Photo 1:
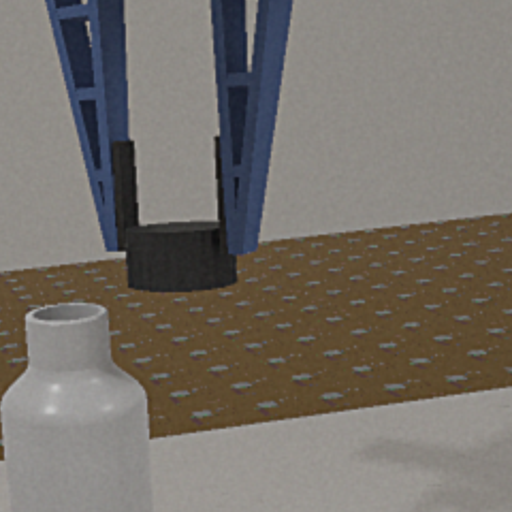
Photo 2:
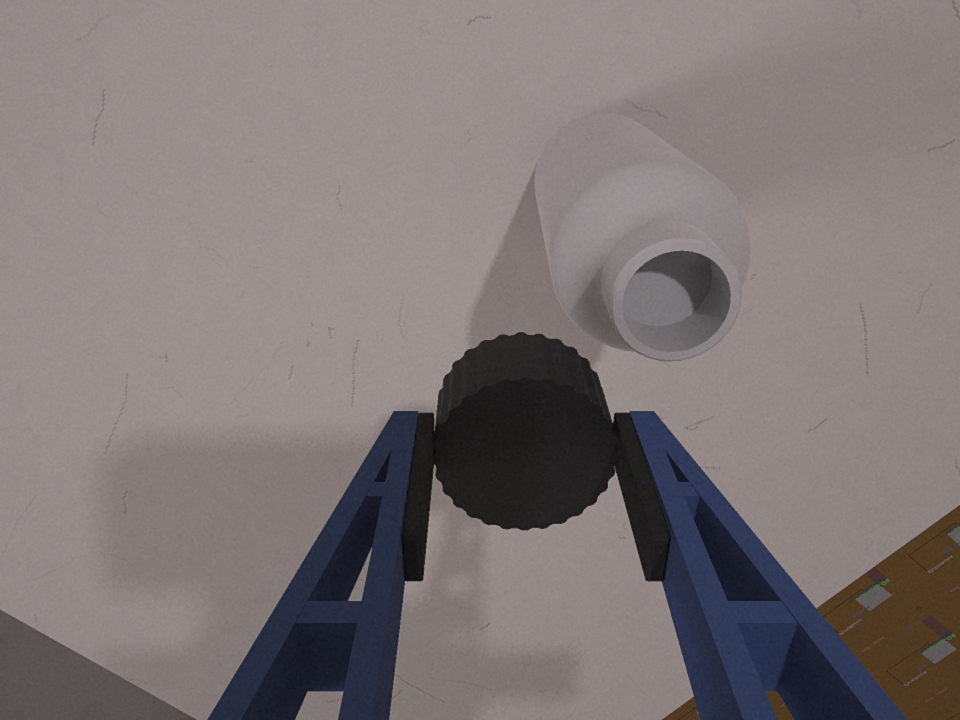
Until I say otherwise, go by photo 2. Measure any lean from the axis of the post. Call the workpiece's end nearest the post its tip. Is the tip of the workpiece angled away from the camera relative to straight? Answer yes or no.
no
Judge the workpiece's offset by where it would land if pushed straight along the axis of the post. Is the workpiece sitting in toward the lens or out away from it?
out
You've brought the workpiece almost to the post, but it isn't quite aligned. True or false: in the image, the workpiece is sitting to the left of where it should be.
True
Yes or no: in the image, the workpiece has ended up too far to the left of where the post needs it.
Yes
